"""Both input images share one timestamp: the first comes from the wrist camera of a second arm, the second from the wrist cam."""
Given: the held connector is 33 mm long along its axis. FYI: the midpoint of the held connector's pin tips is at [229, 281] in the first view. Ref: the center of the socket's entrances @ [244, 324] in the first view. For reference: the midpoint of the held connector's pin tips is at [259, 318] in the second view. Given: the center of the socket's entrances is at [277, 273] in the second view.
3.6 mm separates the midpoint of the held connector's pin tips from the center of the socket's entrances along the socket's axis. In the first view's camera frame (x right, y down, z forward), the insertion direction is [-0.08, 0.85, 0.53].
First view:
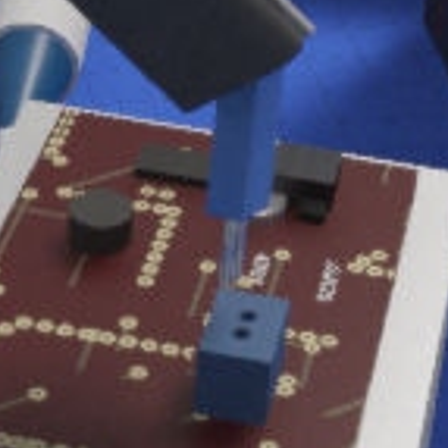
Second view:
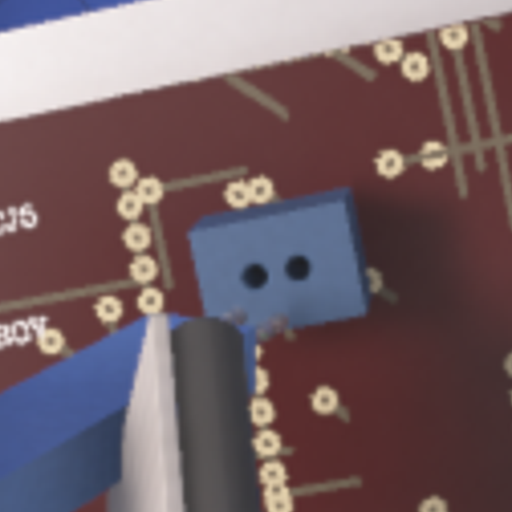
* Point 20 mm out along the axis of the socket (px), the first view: [261, 137]
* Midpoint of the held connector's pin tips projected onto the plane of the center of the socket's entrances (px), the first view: [227, 313]
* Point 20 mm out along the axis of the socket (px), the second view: [239, 338]

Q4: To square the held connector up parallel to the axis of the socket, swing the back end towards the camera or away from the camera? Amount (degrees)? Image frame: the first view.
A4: Towards, 21.5°

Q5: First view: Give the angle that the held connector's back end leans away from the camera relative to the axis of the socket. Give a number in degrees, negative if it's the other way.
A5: 21.5

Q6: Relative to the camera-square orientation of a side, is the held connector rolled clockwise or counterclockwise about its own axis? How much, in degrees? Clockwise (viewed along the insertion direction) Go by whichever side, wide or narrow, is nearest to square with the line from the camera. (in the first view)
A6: Hard to tell from this view: probably between 39.0° clockwise and 9.0° clockwise. A closer look or another angle would help.
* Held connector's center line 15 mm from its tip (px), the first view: [247, 116]
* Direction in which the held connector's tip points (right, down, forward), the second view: [0.61, -0.20, 0.76]
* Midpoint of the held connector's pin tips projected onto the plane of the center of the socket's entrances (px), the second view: [265, 307]
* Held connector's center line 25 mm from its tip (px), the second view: [12, 464]

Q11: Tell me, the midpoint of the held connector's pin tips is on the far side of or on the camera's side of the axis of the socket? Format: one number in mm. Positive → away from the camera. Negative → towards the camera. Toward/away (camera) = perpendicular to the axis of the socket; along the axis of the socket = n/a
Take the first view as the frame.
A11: 1.3

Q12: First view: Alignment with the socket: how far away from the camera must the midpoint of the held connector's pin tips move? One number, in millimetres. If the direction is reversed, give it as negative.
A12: -1.3

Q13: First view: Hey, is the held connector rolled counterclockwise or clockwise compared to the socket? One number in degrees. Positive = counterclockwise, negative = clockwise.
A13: -13.3

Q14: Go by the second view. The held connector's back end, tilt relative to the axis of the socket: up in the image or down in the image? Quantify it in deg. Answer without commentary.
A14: Down, 6.9°

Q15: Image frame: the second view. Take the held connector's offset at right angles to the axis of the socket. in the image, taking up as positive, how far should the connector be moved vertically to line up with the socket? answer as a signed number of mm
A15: +2.0 mm
